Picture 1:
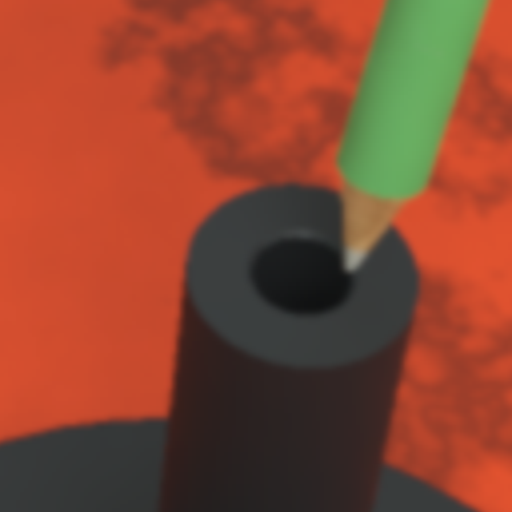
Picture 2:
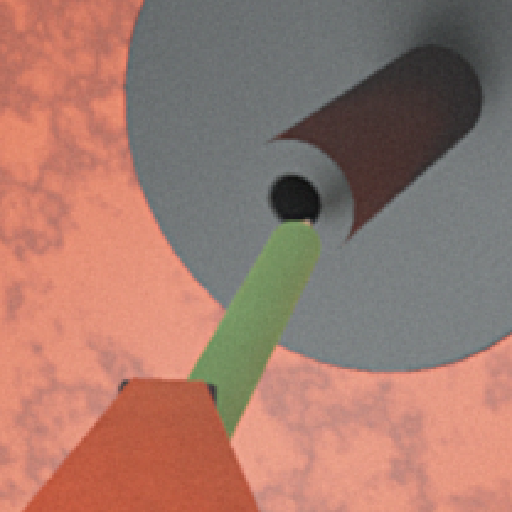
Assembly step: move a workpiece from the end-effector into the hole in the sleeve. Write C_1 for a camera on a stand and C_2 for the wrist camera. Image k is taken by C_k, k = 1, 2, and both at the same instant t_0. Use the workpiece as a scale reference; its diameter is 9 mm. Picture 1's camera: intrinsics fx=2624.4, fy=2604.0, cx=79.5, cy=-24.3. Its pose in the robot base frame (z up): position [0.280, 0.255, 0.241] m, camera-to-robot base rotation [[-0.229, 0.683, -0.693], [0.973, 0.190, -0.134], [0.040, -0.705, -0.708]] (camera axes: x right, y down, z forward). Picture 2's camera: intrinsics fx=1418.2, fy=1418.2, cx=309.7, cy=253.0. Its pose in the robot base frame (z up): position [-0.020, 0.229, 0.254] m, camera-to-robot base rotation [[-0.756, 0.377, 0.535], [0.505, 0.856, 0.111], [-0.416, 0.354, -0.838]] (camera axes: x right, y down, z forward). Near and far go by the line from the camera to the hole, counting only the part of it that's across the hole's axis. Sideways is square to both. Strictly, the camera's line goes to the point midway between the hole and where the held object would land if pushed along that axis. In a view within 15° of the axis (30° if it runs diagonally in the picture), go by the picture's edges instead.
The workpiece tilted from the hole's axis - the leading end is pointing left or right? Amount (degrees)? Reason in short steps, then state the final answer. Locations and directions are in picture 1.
Leading end at [349, 267]
30 mm back along its center line: [430, 20]
If it were straight, that would be at [387, 61]
The difference has a component of 36.6 px right
At about 11.05 px/mm, that's 36.6 / 11.05 = 3.3 mm
Its back end leans asin(3.3 / 30) = 6° that way, so its leading end points left
So: 6 degrees left
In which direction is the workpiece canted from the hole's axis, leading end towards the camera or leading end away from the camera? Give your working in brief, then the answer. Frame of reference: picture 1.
If it were straight, the workpiece would be seen about 39° from end-on
It's seen about 53° from end-on
Its back end leans 53 - 39 = 14° away from the camera, so its leading end points towards the camera
So: Towards
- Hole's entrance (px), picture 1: [302, 272]
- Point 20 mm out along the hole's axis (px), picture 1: [324, 139]
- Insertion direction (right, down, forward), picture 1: [-0.04, 0.71, 0.71]
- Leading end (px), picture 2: [307, 222]
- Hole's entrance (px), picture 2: [294, 201]
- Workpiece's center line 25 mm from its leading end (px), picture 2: [281, 272]
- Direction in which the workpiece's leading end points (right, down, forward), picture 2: [0.17, -0.34, 0.92]
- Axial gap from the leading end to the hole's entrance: 1.2 mm
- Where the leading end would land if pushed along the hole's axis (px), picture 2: [310, 220]
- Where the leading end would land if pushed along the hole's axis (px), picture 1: [348, 274]
